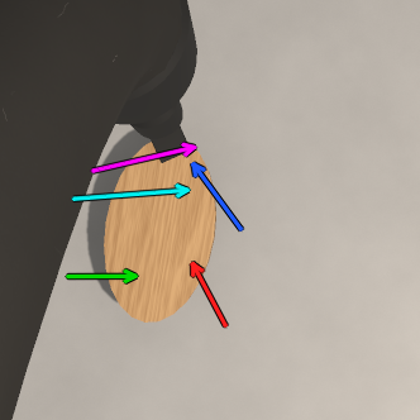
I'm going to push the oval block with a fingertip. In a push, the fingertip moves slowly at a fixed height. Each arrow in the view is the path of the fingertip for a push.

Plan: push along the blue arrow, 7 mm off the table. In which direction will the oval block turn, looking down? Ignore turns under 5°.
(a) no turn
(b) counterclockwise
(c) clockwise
b
